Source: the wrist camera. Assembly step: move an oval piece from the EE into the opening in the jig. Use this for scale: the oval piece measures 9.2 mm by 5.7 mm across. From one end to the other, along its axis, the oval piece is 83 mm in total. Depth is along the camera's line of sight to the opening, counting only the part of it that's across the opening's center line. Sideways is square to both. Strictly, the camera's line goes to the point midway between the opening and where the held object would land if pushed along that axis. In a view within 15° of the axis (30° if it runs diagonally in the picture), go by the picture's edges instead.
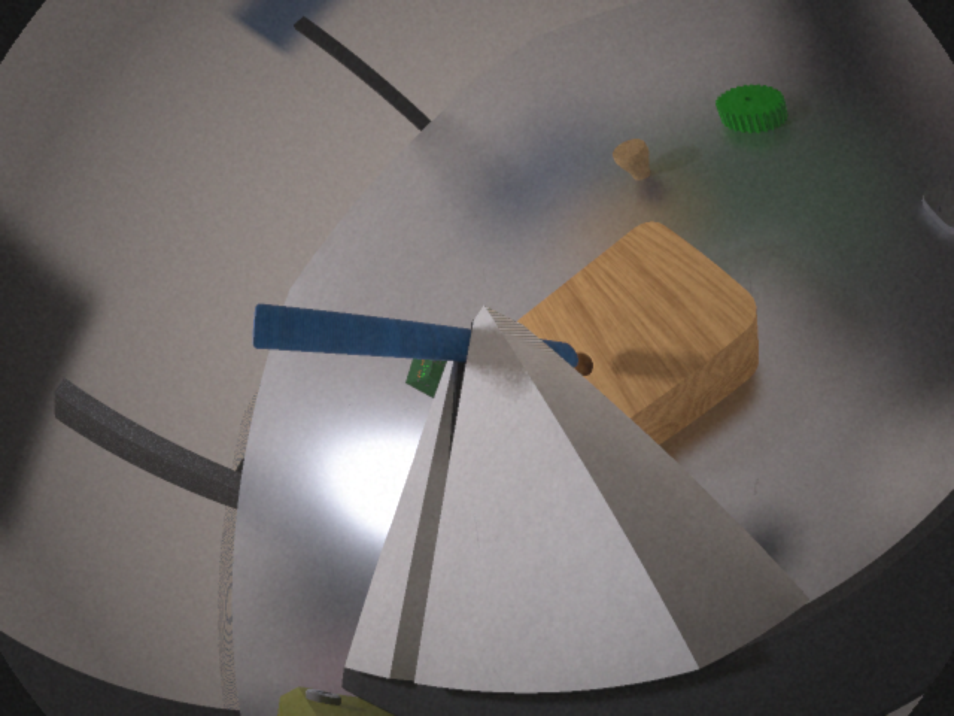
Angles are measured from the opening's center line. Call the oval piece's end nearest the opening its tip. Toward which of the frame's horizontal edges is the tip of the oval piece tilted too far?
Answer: Toward the top edge
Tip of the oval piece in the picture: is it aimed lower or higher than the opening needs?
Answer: higher
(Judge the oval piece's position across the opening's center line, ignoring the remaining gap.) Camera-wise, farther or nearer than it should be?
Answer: Nearer
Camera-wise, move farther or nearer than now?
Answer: Farther
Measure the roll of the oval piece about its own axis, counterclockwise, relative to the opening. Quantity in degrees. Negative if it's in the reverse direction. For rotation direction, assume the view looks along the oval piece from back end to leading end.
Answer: 1
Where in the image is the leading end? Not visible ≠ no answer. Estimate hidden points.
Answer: (568, 355)
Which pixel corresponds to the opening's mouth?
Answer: (582, 363)
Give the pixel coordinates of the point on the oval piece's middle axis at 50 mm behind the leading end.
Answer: (421, 340)
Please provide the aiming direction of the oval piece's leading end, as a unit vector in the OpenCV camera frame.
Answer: [0.77, 0.06, 0.63]
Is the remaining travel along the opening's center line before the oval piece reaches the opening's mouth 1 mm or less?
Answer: No
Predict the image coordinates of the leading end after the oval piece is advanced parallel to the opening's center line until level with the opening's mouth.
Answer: (582, 368)
